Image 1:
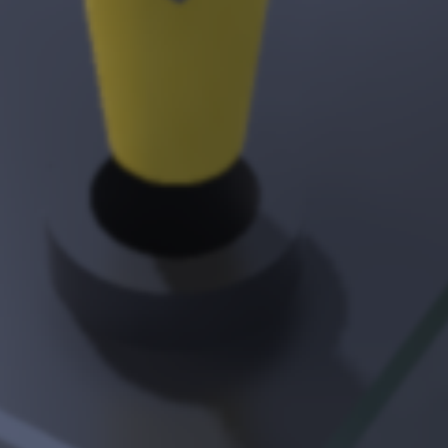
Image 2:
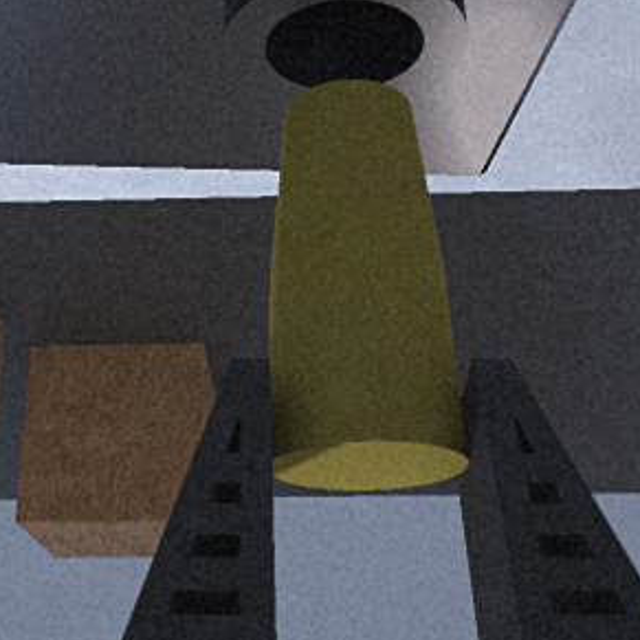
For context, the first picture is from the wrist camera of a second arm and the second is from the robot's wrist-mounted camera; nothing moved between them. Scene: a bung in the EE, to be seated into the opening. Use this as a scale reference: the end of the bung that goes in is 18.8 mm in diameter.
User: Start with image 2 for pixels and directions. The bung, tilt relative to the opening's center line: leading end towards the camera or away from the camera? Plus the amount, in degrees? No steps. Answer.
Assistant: 0 degrees
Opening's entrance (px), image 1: [174, 195]
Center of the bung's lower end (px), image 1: [176, 135]
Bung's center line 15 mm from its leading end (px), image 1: [176, 32]
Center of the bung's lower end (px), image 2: [348, 114]
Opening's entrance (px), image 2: [344, 47]
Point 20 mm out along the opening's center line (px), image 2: [352, 194]
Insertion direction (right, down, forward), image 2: [0.00, -0.89, 0.46]
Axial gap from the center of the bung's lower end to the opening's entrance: 10 mm
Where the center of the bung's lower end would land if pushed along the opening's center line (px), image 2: [344, 46]
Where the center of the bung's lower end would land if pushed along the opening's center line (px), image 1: [176, 196]
